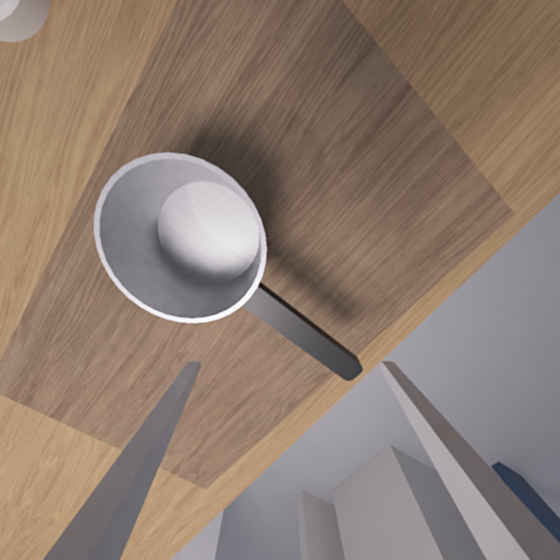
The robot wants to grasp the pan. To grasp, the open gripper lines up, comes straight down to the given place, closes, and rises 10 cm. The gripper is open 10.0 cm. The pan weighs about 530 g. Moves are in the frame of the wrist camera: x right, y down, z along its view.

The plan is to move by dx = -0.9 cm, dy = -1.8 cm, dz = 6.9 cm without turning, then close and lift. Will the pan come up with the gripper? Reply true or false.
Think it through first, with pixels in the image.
Open fingertips: (219, 312) and (333, 312)
Their height above the table: 5.9 cm
Way in: a finger hits the pan at (209, 320).
Answer: false

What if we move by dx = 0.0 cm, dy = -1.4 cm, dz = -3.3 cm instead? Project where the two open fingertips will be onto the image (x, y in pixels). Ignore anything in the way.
(170, 361) and (417, 361)

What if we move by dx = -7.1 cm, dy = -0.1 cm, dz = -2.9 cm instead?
(8, 387) and (245, 386)

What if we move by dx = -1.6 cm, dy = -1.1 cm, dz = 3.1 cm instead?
(194, 330) and (336, 330)

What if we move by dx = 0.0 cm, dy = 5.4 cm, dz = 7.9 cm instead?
(232, 389) and (340, 388)
